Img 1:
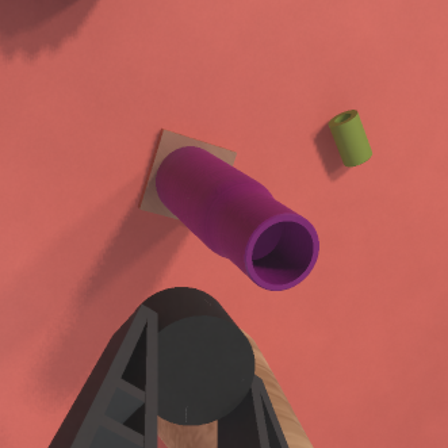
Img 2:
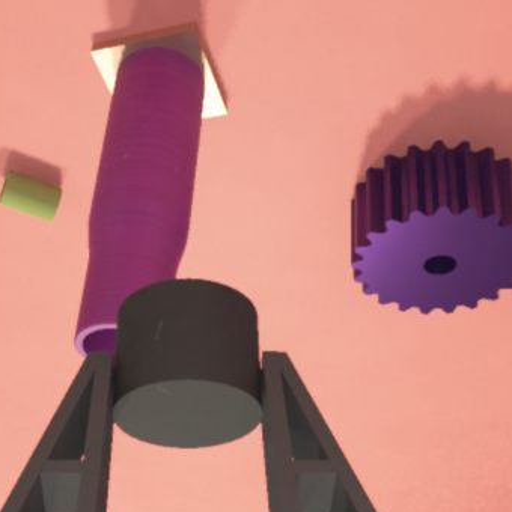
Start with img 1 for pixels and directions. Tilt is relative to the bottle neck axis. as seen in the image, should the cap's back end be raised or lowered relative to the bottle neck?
it should be lowered.
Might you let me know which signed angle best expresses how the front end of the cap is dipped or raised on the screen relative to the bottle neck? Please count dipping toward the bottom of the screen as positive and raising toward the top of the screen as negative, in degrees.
+3°
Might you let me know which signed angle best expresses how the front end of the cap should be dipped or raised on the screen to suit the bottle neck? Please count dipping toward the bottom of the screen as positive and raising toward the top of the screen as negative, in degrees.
-3°
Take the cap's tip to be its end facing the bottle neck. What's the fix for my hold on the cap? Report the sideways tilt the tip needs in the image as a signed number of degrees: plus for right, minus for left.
-4°
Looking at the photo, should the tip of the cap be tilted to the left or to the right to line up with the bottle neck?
To the left.
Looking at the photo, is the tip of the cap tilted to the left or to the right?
To the right.
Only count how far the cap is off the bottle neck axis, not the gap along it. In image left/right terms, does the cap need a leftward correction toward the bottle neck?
No
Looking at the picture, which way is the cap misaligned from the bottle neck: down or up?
Down
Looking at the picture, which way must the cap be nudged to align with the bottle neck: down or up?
Up
